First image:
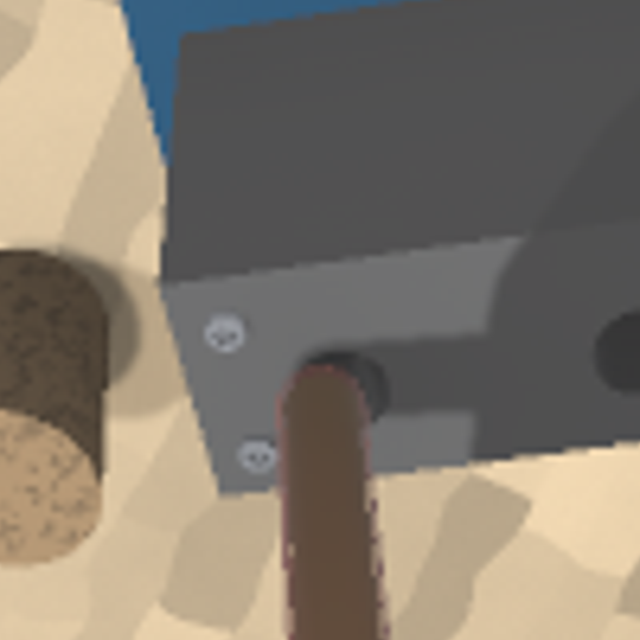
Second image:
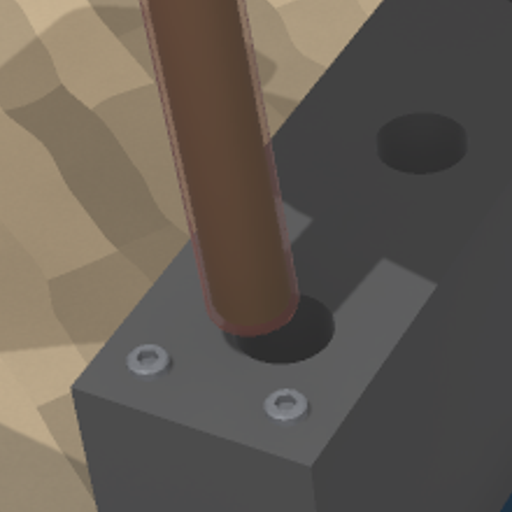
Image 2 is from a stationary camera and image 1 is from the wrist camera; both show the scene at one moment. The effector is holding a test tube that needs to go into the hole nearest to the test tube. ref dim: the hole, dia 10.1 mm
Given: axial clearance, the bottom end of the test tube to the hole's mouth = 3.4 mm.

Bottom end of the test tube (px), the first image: (320, 401)
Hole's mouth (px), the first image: (342, 393)
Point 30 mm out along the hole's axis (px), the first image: (343, 593)
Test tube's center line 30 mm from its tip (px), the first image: (333, 577)
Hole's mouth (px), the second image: (283, 328)
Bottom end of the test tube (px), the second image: (254, 309)
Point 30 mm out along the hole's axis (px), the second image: (254, 87)
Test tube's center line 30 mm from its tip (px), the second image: (201, 44)
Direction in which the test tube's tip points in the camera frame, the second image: [0.04, 0.73, 0.69]
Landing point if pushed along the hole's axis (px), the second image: (257, 335)
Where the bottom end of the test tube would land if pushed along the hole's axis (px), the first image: (320, 380)
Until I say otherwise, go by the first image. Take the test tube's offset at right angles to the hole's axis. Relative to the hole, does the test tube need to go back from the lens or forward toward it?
Back from the lens, 1 mm.
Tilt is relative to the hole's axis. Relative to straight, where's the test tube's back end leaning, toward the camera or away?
It's leaning toward the camera.
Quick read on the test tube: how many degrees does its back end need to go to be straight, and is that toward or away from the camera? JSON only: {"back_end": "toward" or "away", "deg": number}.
{"back_end": "away", "deg": 7}
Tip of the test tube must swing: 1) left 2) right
2
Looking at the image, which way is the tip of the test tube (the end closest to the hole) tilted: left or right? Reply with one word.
left
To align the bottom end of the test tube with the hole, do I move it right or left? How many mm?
Right, 2 mm
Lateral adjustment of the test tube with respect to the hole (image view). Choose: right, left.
Right
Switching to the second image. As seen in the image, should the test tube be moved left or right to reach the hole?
Right
